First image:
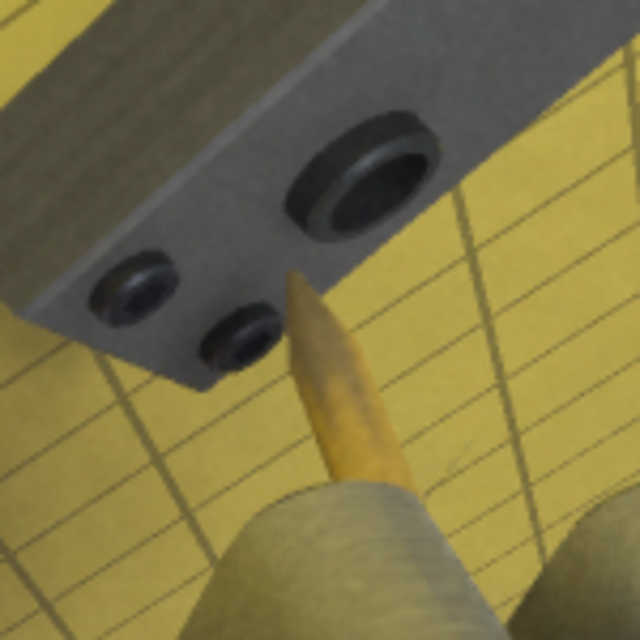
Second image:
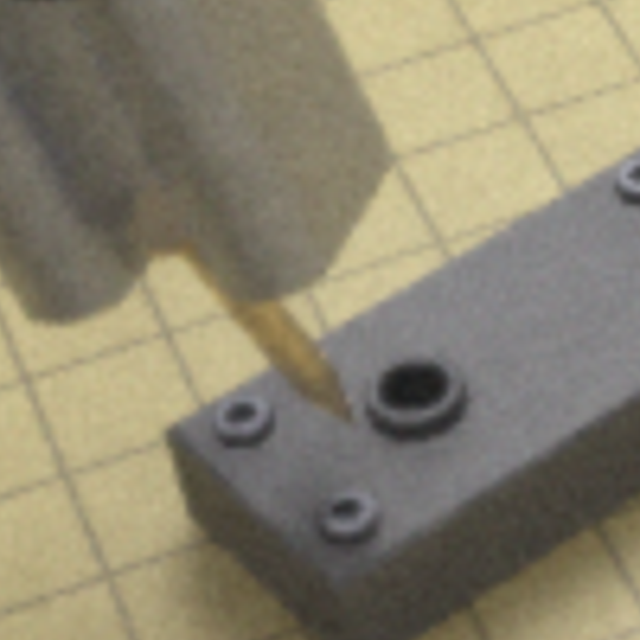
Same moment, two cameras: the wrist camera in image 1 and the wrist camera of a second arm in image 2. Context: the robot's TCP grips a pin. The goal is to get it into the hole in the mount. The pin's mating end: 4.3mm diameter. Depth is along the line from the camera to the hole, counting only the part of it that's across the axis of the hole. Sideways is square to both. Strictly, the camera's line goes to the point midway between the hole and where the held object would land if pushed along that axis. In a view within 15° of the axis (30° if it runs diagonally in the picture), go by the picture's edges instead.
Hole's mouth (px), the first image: (378, 192)
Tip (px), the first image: (292, 272)
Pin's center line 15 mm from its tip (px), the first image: (368, 471)
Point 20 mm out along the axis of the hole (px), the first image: (615, 421)
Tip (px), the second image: (352, 423)
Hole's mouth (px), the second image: (413, 386)
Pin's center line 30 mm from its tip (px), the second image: (174, 211)
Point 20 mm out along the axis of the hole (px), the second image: (379, 226)
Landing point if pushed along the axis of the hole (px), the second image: (352, 425)
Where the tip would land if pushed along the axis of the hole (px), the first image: (289, 269)
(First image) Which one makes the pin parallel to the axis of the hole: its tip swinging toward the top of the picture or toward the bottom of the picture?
Down
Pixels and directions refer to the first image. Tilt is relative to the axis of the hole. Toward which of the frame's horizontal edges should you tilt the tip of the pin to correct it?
Toward the bottom edge
